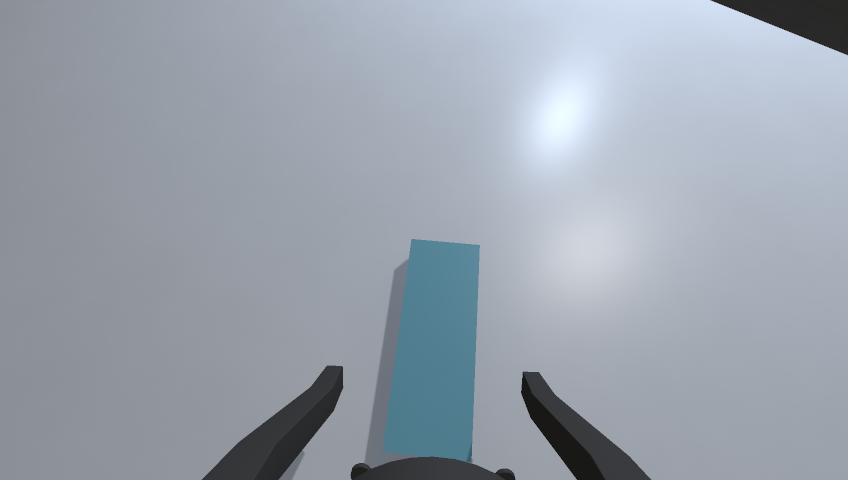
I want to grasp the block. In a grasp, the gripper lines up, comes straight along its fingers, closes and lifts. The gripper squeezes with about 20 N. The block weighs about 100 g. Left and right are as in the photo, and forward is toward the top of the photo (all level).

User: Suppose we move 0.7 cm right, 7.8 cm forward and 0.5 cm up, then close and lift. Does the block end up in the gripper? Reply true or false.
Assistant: false

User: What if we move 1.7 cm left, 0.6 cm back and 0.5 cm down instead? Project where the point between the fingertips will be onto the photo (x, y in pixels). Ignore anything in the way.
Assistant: (393, 396)

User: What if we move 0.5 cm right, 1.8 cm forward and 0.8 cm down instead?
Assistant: (441, 343)

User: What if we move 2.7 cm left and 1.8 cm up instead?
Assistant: (364, 373)
